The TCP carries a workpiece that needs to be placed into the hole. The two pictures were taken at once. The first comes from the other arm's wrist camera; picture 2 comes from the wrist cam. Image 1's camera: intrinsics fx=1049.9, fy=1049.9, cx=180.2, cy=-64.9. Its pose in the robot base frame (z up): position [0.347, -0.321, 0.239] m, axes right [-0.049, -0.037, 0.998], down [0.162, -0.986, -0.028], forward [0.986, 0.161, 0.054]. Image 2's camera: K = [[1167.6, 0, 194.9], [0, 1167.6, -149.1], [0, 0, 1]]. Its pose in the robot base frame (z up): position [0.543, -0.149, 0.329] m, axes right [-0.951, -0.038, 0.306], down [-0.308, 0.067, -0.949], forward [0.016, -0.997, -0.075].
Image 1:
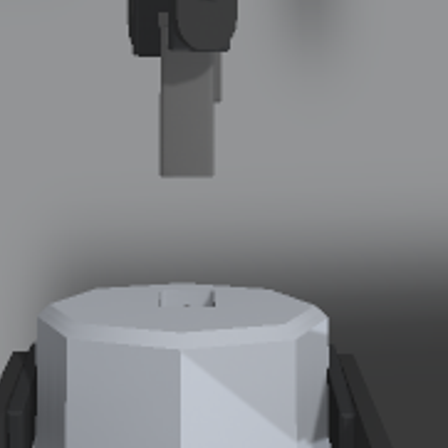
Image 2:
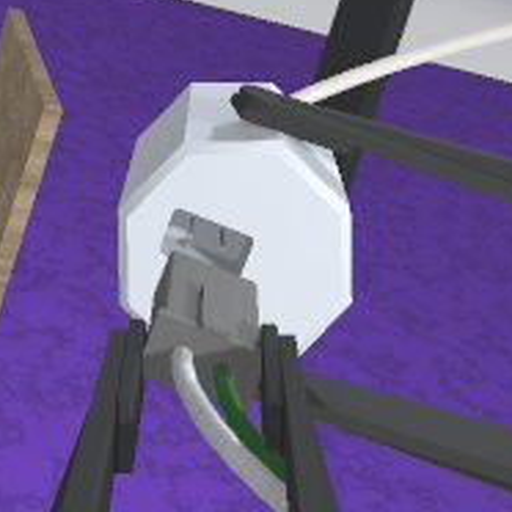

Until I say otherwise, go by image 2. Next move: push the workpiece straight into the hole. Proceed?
Yes. It's lined up and straight, so slide it straight in.
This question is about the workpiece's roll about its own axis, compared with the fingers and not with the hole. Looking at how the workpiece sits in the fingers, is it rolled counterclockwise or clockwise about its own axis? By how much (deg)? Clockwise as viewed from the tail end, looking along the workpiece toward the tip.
Clockwise, 20°
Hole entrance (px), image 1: (186, 298)
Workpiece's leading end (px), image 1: (187, 174)
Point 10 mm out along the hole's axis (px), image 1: (186, 234)
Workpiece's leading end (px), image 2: (205, 289)
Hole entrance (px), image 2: (206, 245)
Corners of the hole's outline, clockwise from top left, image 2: (175, 206), (255, 238), (237, 284), (157, 252)
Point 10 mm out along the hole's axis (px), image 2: (205, 266)
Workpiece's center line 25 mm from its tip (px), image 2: (202, 361)
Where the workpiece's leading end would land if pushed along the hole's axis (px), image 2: (207, 245)
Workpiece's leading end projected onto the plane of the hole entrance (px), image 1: (186, 298)
